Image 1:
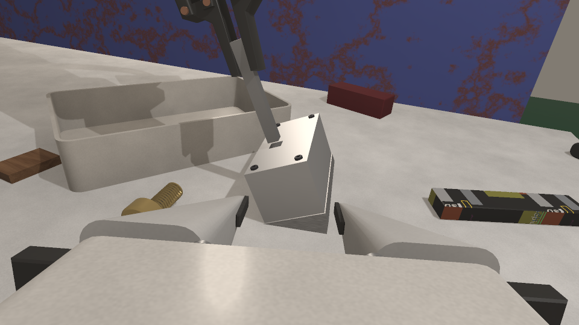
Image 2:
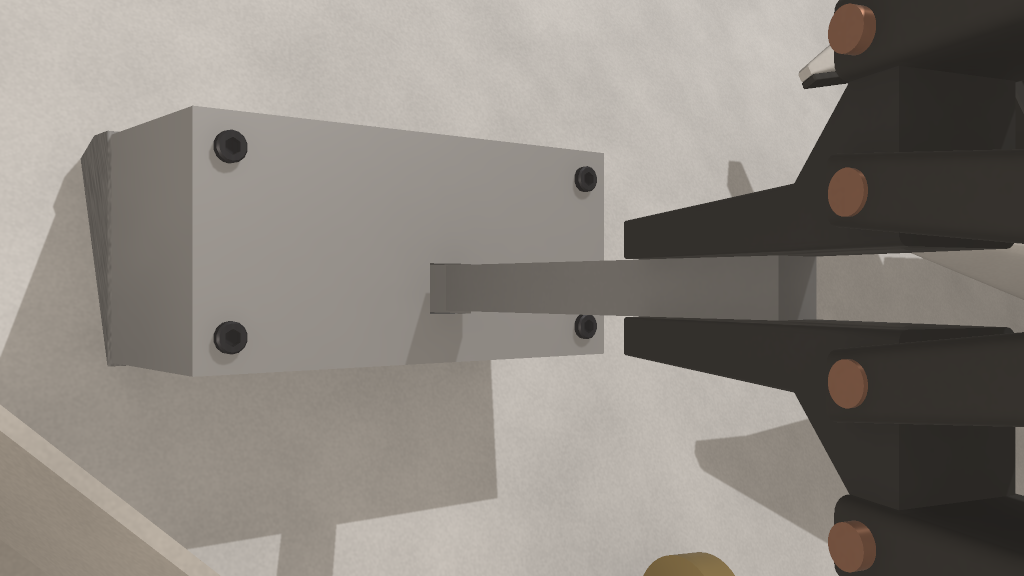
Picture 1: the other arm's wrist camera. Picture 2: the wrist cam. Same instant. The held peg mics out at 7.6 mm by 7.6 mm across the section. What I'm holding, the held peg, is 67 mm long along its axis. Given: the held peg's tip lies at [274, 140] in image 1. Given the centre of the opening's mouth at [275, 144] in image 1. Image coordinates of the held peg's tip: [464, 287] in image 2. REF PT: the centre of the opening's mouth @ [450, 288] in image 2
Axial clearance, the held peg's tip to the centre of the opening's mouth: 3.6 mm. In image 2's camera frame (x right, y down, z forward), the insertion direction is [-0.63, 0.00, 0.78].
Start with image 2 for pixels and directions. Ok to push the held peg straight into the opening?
Yes. It's lined up and straight, so push it straight in.
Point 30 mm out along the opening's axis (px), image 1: [260, 103]
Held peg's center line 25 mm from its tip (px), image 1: [261, 105]
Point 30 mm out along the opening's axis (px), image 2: [568, 288]
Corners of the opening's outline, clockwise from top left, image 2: [430, 263], [471, 263], [471, 313], [430, 314]
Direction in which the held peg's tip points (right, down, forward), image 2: [-0.63, 0.00, 0.78]
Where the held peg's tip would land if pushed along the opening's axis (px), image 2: [451, 287]
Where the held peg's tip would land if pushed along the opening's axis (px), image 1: [276, 144]
